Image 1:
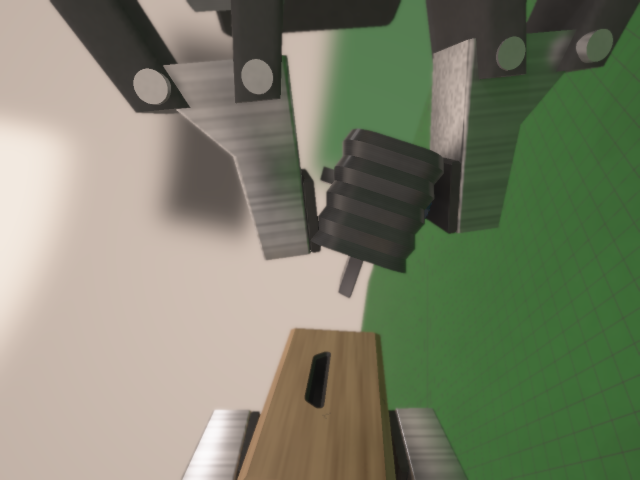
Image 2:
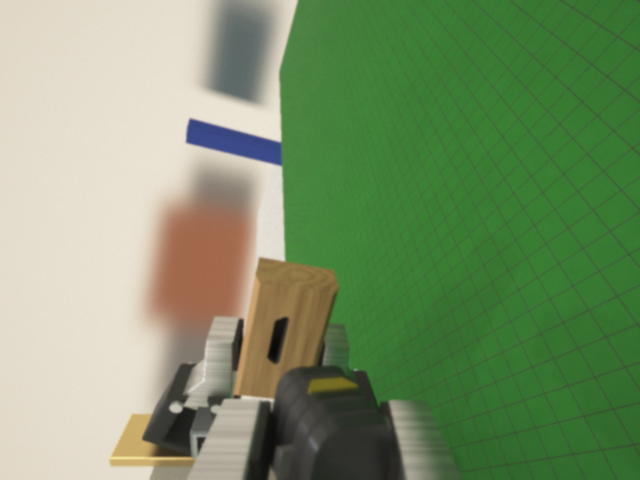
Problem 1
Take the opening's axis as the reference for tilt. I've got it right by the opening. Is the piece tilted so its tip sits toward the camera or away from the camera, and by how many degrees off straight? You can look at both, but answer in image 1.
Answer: Tip toward the camera, 12°
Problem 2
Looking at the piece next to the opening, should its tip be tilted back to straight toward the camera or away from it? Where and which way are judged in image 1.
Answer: Its tip should be tilted back away from the camera.
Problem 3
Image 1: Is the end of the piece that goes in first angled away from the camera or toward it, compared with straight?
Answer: toward
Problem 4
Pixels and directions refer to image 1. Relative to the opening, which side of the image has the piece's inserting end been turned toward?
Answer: Left
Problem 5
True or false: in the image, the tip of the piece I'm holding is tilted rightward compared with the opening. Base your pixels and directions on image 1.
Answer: False
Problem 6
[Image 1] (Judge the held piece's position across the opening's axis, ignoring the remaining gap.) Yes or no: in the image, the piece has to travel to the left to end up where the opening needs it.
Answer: Yes
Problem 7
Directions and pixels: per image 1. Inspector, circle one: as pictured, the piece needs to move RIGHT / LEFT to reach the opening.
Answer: Left
